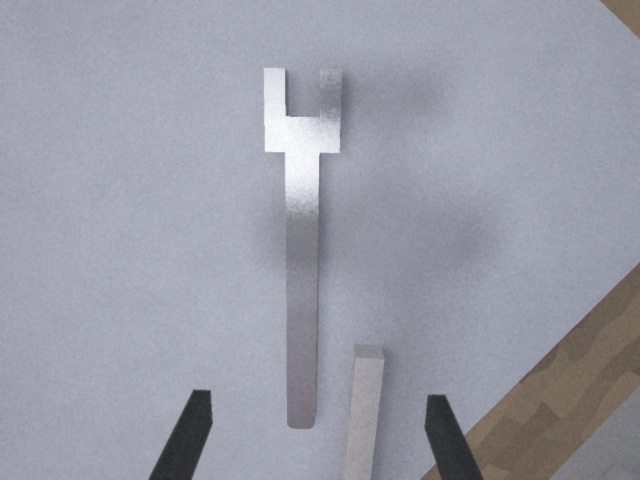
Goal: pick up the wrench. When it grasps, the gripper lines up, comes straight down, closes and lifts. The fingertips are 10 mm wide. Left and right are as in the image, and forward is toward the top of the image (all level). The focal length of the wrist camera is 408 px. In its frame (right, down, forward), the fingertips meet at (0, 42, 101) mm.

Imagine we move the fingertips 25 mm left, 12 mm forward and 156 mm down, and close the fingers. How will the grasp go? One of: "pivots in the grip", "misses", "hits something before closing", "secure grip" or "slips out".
secure grip

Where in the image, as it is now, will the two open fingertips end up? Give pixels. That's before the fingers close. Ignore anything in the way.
(237, 221) and (323, 222)

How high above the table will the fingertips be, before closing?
6 mm

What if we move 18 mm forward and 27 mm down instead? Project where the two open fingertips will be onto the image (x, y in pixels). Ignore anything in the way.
(231, 296) and (408, 300)

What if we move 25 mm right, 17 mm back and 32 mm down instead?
(317, 388) and (475, 391)

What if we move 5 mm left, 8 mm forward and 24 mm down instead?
(214, 332) and (390, 335)

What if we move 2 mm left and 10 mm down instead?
(214, 383) and (409, 387)
